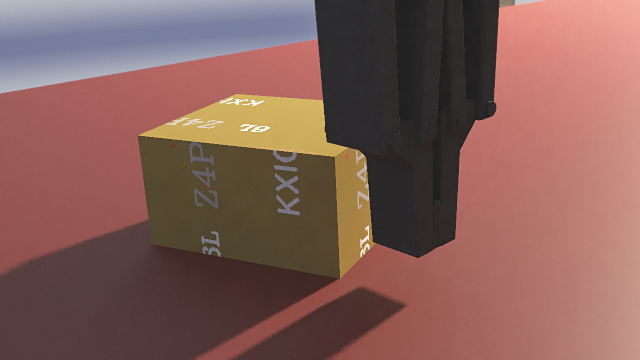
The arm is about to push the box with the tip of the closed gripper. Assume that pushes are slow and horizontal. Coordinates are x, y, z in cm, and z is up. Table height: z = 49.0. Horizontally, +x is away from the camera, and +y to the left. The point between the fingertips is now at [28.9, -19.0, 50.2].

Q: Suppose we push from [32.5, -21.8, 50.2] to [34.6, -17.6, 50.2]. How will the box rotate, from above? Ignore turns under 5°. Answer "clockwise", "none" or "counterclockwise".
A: counterclockwise
